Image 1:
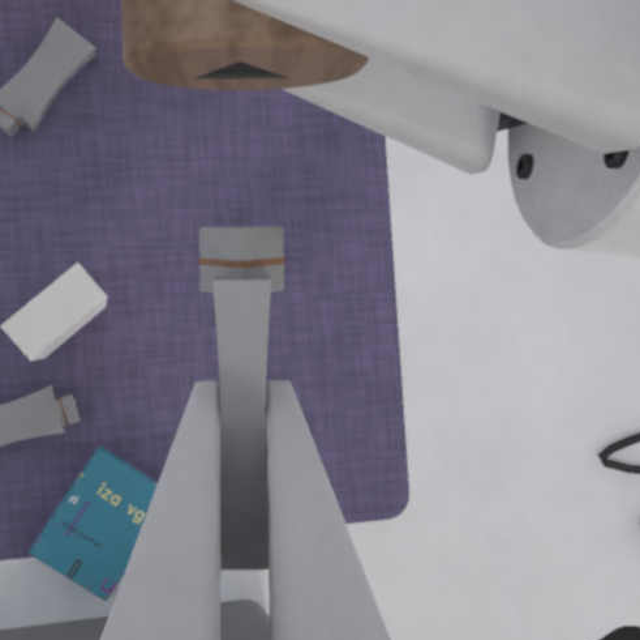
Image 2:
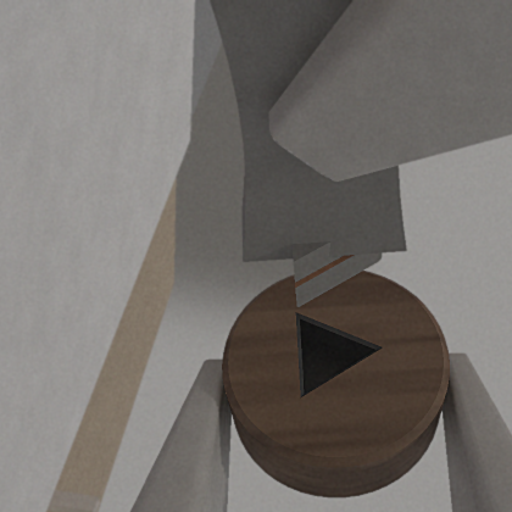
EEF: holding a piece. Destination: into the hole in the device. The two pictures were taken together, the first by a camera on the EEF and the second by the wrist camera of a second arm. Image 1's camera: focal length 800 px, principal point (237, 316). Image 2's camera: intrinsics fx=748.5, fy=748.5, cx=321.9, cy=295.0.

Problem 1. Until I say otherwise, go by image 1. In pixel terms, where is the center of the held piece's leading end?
(241, 226)

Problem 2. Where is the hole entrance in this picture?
(240, 73)

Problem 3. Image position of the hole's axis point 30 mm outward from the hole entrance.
(241, 252)

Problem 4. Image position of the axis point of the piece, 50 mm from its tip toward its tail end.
(243, 508)

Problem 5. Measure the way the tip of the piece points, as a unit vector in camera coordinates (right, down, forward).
[-0.01, -0.99, -0.12]

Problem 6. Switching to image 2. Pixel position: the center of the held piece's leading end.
(323, 265)

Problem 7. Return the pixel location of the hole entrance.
(326, 351)

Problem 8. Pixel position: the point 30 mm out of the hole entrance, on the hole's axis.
(323, 247)

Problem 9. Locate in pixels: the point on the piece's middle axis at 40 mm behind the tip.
(316, 38)

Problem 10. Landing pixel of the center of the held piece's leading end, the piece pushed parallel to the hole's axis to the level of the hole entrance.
(326, 351)

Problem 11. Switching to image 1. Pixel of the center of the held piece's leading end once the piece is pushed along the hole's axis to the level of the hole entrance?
(240, 73)

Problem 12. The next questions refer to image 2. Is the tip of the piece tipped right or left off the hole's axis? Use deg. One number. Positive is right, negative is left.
0
